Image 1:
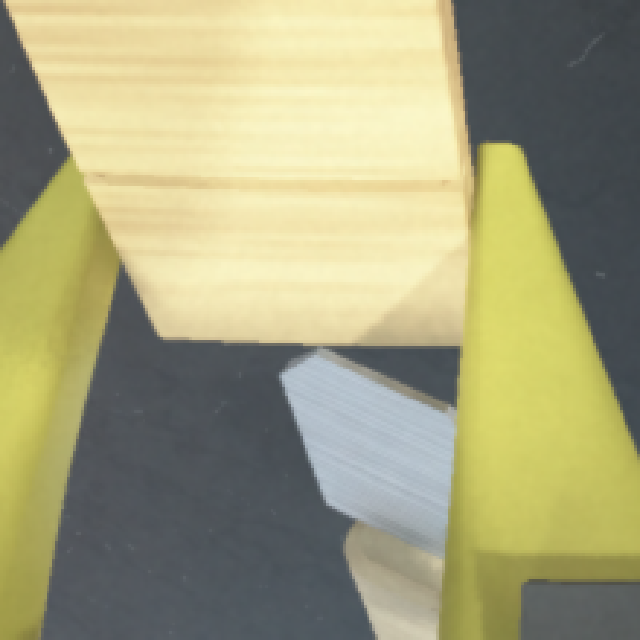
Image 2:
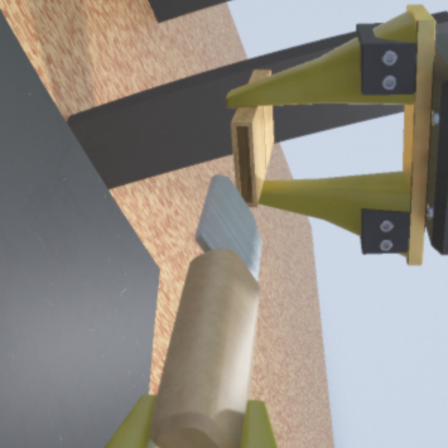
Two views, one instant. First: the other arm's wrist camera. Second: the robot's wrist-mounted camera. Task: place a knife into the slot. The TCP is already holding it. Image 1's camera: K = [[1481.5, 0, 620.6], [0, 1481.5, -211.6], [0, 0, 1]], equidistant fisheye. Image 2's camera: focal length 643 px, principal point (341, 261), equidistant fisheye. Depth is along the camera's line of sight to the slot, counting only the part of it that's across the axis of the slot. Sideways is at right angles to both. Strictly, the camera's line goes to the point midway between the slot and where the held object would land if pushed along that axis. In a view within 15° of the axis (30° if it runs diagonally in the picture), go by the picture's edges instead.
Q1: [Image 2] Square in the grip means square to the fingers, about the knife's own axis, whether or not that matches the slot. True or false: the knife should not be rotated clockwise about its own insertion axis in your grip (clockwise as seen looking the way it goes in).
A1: False
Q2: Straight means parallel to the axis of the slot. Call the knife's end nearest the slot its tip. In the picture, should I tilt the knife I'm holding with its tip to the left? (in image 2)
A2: No
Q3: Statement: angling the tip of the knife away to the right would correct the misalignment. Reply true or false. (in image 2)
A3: true
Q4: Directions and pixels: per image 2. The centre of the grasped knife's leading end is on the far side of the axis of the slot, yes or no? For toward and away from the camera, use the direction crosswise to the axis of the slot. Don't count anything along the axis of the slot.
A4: yes
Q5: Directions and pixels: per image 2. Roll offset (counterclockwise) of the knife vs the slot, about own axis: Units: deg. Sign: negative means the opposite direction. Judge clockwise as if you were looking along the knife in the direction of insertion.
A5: 26.0
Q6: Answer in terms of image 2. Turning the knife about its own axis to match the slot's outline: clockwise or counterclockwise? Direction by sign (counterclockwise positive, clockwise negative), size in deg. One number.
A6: -26.0
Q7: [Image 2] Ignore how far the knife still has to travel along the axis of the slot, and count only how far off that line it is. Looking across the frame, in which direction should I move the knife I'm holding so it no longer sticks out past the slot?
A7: To the left.
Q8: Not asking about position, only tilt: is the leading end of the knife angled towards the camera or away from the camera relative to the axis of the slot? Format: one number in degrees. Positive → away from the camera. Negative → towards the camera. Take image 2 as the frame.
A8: 1.2
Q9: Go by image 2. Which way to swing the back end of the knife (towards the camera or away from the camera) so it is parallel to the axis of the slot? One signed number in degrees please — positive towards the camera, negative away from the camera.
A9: -1.2
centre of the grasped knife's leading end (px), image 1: (381, 380)
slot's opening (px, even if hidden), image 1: (322, 313)
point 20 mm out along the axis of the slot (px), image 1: (352, 405)
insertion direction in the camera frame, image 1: [0.00, -0.76, -0.65]
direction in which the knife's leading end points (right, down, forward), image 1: [0.00, -0.80, -0.60]
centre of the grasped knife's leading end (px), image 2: (240, 197)
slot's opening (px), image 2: (244, 166)
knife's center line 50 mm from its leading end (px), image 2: (221, 296)
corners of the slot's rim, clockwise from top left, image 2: (235, 126), (247, 126), (252, 203), (241, 203)
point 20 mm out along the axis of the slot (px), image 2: (234, 196)
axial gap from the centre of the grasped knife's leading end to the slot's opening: 13.3 mm
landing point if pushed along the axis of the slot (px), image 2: (246, 177)
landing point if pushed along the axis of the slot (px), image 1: (363, 316)
